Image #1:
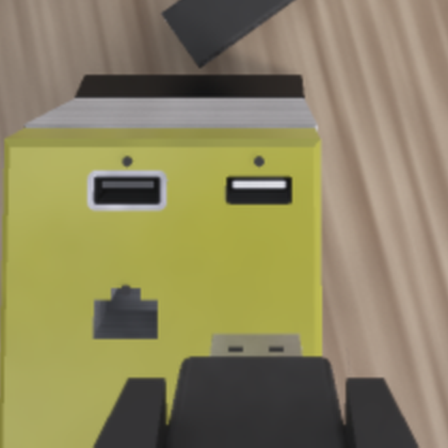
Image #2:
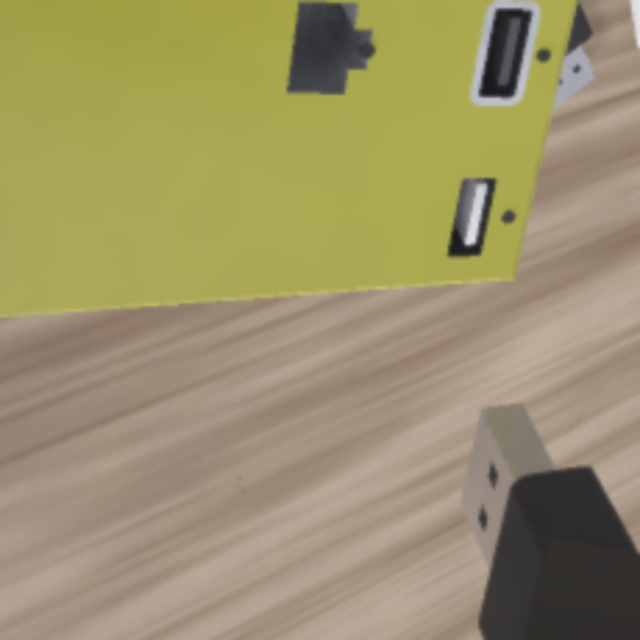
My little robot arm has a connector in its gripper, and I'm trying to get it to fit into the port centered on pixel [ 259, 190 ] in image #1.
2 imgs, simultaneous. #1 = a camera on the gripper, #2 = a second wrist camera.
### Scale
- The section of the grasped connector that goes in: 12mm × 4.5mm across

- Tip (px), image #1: (256, 349)
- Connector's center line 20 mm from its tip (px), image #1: (256, 420)
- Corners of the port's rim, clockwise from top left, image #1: (225, 176), (292, 176), (292, 204), (225, 204)
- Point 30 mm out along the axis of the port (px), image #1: (259, 232)
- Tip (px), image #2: (490, 451)
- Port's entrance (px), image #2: (471, 218)
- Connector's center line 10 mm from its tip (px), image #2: (525, 527)
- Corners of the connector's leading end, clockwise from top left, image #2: (480, 406), (522, 400), (500, 493), (459, 500)
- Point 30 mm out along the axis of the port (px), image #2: (552, 359)
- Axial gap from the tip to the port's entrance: 43.1 mm
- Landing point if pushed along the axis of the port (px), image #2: (384, 218)
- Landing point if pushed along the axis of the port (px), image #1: (256, 257)
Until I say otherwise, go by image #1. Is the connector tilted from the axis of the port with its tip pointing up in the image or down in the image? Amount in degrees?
0°
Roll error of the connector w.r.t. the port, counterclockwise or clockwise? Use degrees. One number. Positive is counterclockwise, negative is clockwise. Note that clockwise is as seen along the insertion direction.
0
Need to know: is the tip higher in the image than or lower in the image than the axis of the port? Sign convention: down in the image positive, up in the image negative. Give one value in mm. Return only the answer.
12.3
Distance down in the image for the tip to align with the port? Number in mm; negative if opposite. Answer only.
-12.3
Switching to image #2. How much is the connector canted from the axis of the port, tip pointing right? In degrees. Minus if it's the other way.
0
